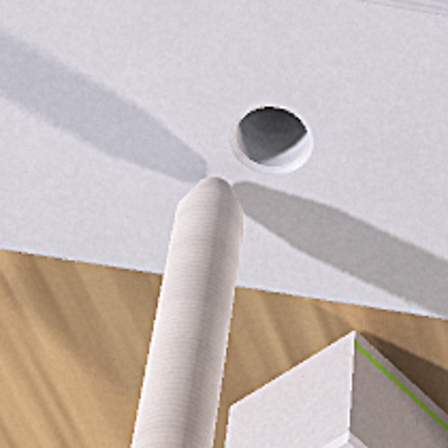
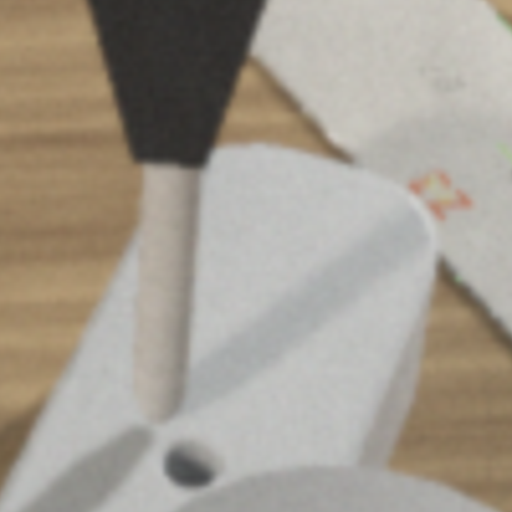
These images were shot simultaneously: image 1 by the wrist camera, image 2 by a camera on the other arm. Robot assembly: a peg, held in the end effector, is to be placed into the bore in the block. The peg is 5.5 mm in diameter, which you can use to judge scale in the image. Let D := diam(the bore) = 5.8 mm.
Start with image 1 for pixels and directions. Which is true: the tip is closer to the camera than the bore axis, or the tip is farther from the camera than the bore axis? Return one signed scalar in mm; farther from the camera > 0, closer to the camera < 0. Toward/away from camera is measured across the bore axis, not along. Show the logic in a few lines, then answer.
Image 1: tip at (214, 192), bore at (271, 140)
Image 2: tip at (158, 412), bore at (191, 463)
Let g be the gap along the axis, d the offset away from image 1's camera, and s the offset to the right in image 1
s ≈ -3.9 mm
In image 1 it looks 4.7 mm out along the axis: 0.58 g + 0.82 d + 0.02 s = 4.7
In image 2 it looks -3.7 mm across the axis (right is positive): -0.97 d - 0.26 s = -3.7
Solving: g = 1.4 mm, d = 4.9 mm
Final answer: 4.9

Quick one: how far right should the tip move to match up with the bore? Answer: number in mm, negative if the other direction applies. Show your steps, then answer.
Tip at (214, 192), bore at (271, 140)
Gap along the axis ≈ 1.3 mm
Pushed straight in, it lands at (215, 182)
Its miss has a component of 49.0 px left
Scale that way ≈ 12.43 px/mm
Offset = 49.0 / 12.43 = 3.9 mm
Final answer: 3.9
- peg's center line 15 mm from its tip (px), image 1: (194, 312)
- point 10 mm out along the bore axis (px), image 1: (261, 216)
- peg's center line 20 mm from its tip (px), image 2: (167, 275)
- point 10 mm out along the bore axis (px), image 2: (197, 397)
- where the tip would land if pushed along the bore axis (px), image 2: (157, 420)

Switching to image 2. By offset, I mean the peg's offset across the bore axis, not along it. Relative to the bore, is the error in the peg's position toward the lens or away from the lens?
Away from the lens
